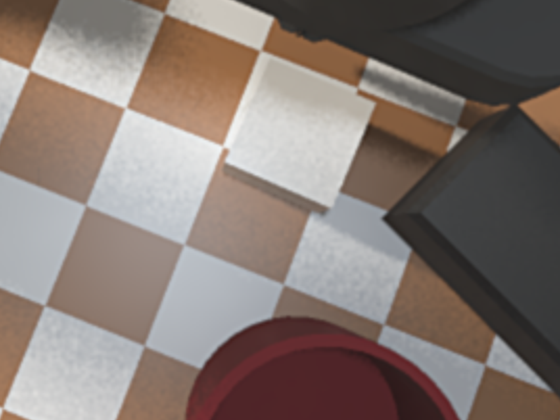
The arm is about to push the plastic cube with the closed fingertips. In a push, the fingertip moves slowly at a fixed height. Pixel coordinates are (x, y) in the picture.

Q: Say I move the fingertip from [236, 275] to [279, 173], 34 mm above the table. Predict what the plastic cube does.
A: It slides along with almost no turn.
